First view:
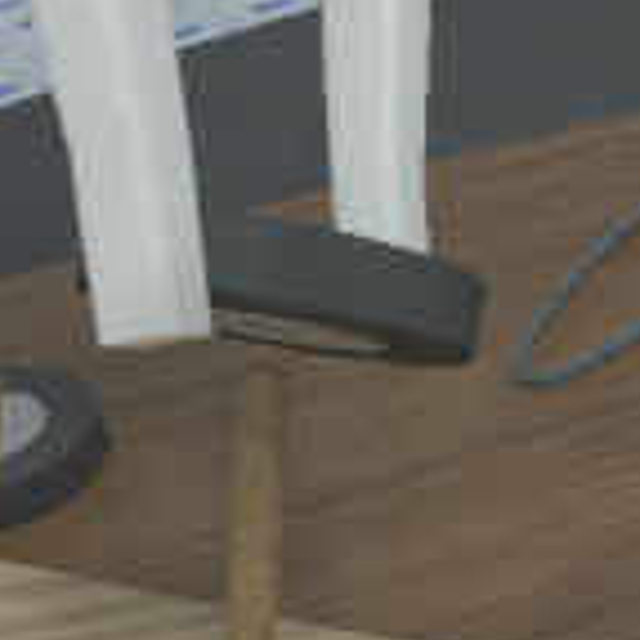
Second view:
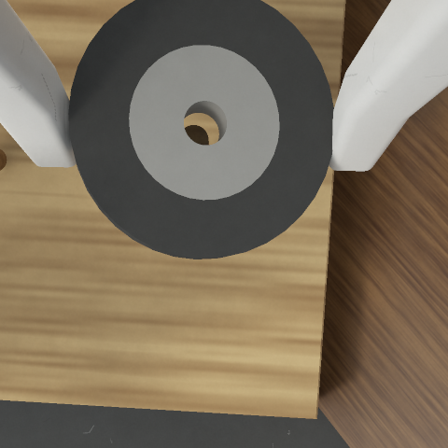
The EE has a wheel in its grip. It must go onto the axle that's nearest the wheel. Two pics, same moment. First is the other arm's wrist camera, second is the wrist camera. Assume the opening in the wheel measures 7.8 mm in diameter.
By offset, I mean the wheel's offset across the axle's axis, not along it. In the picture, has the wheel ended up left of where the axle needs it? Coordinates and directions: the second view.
No
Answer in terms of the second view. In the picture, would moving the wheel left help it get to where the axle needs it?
Yes
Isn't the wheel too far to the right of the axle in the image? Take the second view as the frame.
Yes
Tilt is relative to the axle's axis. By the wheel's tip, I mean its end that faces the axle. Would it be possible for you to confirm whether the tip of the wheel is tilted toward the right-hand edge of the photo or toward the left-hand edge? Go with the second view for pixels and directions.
It is tilted toward the left-hand edge.
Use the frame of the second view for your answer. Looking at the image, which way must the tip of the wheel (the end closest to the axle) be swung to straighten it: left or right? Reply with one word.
right
